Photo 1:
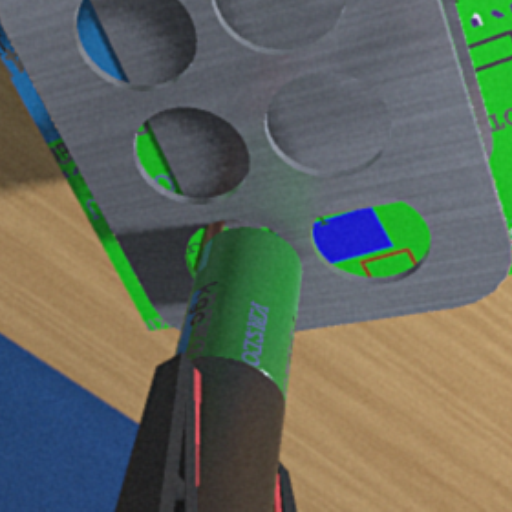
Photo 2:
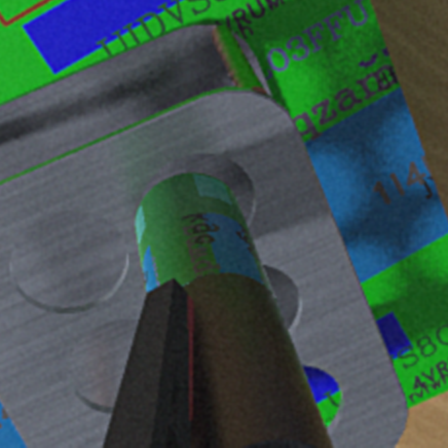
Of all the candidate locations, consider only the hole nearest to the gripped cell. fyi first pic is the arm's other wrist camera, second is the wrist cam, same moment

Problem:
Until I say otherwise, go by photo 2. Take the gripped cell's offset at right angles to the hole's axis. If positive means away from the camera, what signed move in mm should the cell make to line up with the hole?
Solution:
-0.9 mm

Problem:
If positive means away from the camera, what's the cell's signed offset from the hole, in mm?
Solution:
+0.9 mm

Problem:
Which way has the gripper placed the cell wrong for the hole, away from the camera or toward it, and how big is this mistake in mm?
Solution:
Away from the camera, 0.9 mm.

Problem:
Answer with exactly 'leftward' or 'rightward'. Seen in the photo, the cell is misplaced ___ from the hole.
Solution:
leftward
